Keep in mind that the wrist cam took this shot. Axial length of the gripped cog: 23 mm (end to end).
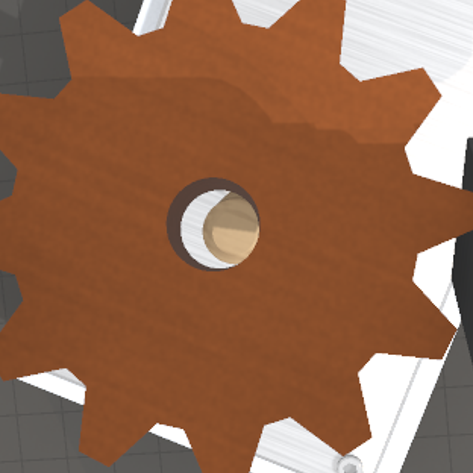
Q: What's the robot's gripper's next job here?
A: Tilt the gripped cog's back end 4 degrees to the left and 8 degrees toward the bottom of the picture, pivoting on its leading end. Move the gripped cog 3 mm toward the bottom of the picture. Then push it straight on.
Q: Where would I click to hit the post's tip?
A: [233, 233]
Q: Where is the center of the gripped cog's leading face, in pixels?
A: [219, 229]
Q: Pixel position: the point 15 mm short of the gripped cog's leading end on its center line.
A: [215, 226]
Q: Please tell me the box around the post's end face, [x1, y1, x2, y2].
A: [212, 211, 255, 254]
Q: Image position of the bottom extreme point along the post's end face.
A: [233, 254]
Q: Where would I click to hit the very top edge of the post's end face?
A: [234, 211]
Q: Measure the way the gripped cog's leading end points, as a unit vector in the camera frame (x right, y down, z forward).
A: [0.04, 0.05, 1.00]
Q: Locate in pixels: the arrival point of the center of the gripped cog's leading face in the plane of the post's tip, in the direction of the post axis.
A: [235, 210]
